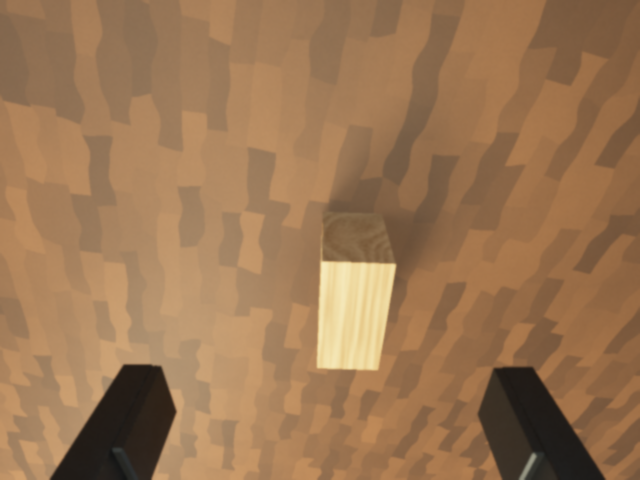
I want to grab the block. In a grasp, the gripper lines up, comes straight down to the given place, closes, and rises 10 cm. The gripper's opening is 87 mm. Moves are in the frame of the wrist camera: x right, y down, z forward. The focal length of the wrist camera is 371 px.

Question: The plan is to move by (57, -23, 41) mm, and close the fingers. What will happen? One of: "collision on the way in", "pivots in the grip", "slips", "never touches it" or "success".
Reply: collision on the way in

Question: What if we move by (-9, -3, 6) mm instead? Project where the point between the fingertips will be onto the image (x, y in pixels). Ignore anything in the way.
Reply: (294, 373)

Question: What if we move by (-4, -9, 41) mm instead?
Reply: (315, 323)

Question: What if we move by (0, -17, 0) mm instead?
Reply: (326, 329)

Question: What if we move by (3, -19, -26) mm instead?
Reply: (343, 349)

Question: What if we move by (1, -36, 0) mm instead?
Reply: (328, 258)

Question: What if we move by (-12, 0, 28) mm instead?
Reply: (291, 356)

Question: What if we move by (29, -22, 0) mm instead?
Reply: (429, 312)
